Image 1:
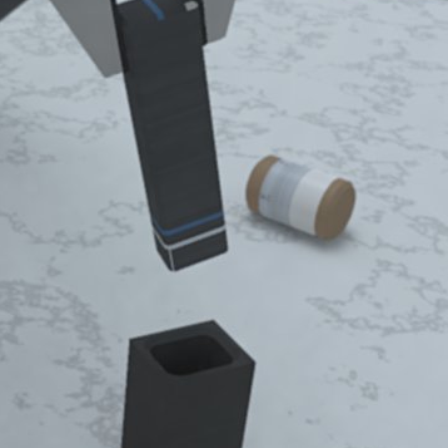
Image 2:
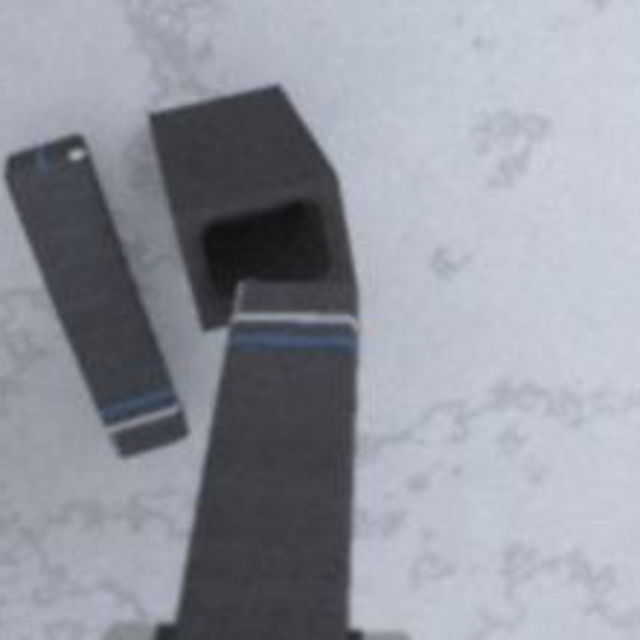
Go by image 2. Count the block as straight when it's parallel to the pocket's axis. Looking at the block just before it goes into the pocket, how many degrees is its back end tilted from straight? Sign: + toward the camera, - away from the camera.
-2°
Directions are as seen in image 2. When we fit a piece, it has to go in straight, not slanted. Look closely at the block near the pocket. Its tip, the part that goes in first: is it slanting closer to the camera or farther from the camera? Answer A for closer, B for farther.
A
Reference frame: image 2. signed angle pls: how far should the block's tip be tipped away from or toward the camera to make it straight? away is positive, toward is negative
+2°
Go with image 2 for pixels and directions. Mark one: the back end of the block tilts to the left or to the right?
left
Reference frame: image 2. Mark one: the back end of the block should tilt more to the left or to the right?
right
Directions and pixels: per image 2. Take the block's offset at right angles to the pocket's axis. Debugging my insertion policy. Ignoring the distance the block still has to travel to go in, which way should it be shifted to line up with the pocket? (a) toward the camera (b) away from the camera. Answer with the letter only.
b
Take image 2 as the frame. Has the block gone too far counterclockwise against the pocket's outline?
No
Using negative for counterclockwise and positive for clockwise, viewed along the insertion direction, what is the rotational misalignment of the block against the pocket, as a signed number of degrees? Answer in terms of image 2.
+7°
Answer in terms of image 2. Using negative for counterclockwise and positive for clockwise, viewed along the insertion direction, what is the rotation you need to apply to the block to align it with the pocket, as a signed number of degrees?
-7°
